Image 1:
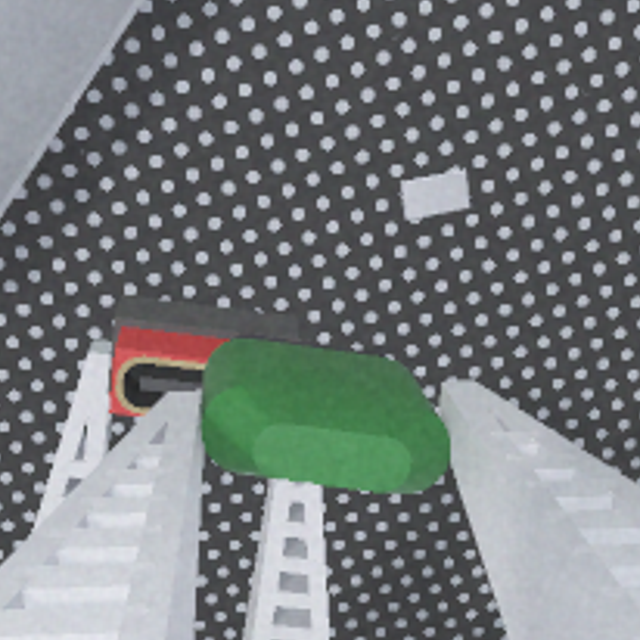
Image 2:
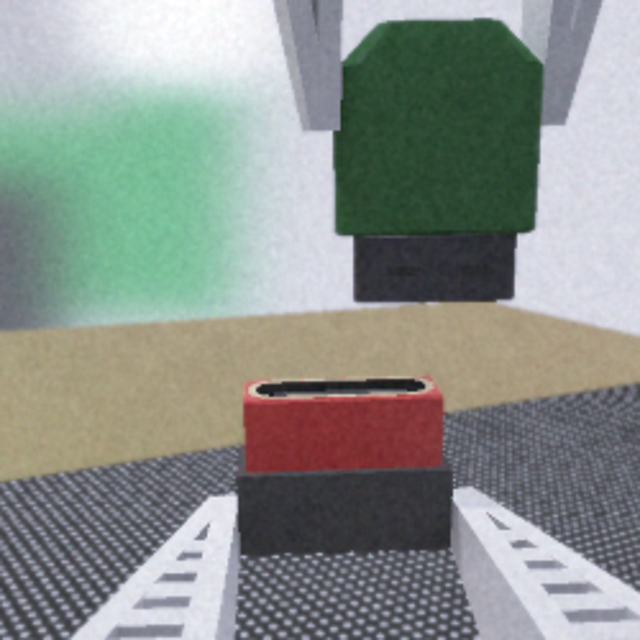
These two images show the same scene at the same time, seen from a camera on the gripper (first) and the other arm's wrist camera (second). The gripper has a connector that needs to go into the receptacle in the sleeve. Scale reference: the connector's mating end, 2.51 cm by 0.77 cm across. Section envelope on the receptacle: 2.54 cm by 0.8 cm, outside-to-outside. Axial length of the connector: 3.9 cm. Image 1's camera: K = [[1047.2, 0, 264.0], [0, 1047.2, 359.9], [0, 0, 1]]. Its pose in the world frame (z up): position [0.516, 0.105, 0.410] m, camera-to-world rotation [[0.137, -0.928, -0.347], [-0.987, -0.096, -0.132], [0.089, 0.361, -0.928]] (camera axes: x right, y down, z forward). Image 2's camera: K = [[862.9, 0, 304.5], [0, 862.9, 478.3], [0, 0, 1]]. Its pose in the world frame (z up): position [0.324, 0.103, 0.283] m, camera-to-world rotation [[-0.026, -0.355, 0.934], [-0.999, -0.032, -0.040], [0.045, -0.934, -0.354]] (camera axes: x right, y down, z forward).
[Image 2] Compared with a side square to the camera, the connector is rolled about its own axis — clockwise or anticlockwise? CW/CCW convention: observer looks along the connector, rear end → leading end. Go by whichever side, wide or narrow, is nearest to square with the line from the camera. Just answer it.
anticlockwise

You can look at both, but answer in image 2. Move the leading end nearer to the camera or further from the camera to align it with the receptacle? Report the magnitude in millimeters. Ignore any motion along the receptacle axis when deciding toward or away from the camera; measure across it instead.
12.6 mm nearer

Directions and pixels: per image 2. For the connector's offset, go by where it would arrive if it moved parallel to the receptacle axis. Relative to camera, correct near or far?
Near

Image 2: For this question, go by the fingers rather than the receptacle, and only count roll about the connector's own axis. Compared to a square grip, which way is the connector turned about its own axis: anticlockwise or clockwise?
clockwise

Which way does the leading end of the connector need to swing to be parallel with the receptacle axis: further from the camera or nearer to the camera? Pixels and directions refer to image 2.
further

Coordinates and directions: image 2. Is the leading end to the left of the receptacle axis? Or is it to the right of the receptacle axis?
right

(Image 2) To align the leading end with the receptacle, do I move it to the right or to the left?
left
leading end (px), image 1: (305, 366)
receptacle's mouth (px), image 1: (200, 392)
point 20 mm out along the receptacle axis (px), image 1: (194, 444)
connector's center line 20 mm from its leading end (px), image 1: (317, 406)
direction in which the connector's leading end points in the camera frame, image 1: [-0.04, -0.27, 0.96]
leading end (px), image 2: (432, 300)
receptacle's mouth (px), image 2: (340, 387)
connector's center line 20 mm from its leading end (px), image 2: (435, 166)
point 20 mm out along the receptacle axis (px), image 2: (339, 250)
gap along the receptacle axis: 10.7 mm
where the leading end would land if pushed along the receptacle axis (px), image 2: (430, 367)
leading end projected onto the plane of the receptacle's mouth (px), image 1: (301, 342)

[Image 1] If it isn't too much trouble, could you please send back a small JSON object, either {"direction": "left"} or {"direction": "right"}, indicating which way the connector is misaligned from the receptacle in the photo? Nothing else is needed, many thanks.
{"direction": "right"}

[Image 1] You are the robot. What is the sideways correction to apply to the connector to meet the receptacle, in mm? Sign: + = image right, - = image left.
-16.8 mm
